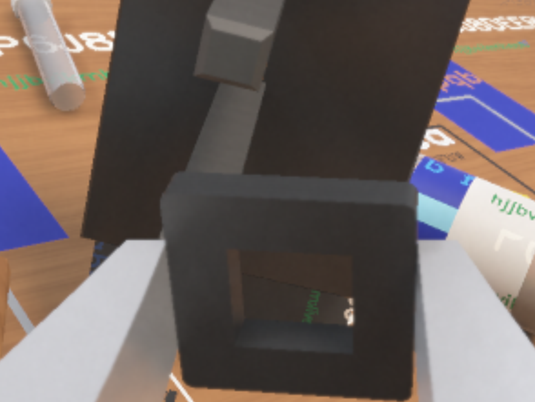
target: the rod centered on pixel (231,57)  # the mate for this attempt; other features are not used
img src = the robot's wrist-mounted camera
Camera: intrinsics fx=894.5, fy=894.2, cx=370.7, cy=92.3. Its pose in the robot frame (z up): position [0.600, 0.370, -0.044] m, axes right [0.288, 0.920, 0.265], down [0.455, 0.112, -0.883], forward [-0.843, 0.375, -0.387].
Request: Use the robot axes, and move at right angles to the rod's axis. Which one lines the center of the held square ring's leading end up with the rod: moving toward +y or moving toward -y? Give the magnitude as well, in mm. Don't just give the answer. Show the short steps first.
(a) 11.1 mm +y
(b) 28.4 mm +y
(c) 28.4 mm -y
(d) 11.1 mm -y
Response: Move to the right ≈ -11.4 mm, along [0.30, 0.95, 0.02]
Move further from the camera ≈ -15.7 mm, along [0.01, 0.02, -1.00]
y: -11.4 × 0.95 + -15.7 × 0.02 = -11.1 mm
=> d
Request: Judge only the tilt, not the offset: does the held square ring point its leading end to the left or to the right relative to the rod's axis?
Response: right
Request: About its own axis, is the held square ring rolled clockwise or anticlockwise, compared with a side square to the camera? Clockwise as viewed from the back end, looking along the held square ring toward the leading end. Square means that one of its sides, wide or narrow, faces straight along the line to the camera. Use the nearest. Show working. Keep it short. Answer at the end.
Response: Across its leading end, its midline runs from [183, 269] to [416, 282]
Square to the camera, that would run from [184, 246] to [412, 305]
So it's rolled about 14° anticlockwise
=> anticlockwise
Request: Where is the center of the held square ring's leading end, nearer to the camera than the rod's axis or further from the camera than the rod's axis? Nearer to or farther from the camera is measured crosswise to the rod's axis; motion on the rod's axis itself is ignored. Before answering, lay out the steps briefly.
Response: Leading end at [298, 275], rod at [231, 57]
Gap along the axis ≈ 12.5 mm
Pushed straight on, it lands at [306, 209]
Its miss has a component of 131.9 px further from the camera
Scale that way ≈ 8.38 px/mm
Offset = 131.9 / 8.38 = 15.7 mm
=> further
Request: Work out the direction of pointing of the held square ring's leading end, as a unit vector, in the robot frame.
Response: [-0.93, 0.37, 0.07]
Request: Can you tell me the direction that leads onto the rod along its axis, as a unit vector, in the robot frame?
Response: [-0.95, 0.30, 0.00]
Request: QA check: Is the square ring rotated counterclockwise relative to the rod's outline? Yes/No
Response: Yes
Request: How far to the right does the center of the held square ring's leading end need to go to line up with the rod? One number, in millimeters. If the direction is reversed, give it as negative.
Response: -11.4
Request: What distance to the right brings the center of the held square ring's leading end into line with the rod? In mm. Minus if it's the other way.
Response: -11.4
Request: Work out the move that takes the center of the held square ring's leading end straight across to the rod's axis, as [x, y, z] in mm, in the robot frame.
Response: [-3.5, -11.2, 15.5]
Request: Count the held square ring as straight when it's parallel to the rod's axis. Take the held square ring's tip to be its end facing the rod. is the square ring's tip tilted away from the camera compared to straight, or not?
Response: no
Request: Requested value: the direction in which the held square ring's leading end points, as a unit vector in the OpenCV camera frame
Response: [0.09, -0.44, 0.89]
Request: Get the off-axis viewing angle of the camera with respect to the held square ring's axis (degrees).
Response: 39 degrees
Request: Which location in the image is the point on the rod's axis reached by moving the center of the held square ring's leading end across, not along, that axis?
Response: [212, 108]
